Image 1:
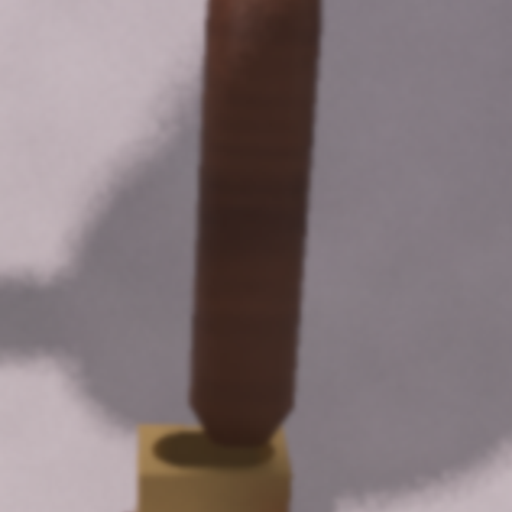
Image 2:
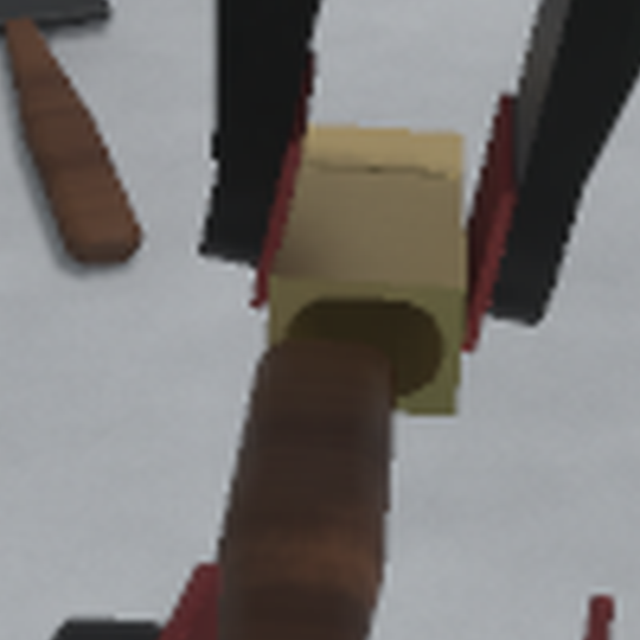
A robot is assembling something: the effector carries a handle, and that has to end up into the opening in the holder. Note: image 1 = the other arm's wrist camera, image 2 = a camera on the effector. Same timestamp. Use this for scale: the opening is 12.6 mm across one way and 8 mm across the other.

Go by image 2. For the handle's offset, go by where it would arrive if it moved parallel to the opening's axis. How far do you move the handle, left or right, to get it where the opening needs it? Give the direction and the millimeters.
2.6 mm right
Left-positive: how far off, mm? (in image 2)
2.6 mm
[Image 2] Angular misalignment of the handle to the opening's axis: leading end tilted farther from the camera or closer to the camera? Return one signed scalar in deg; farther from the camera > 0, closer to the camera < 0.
0
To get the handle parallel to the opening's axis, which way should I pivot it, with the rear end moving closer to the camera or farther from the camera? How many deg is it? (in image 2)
0 degrees
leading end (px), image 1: [239, 438]
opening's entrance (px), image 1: [213, 449]
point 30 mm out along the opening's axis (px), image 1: [227, 170]
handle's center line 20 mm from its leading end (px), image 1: [250, 257]
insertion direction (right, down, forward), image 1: [-0.10, 0.92, 0.37]
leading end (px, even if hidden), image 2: [327, 364]
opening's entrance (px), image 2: [364, 347]
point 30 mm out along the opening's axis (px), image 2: [351, 475]
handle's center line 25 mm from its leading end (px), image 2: [313, 470]
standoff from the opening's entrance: 0.06 cm
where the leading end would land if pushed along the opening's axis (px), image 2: [328, 361]
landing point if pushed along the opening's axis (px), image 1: [239, 443]
